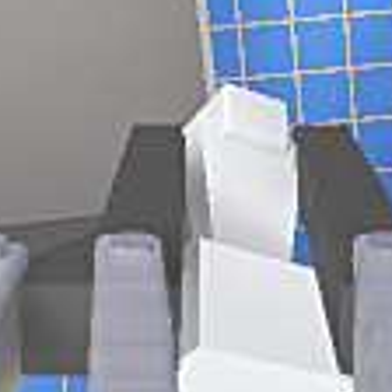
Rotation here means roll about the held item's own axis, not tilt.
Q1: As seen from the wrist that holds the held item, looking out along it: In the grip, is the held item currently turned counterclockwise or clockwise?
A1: clockwise
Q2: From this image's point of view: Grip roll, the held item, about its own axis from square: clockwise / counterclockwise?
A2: clockwise
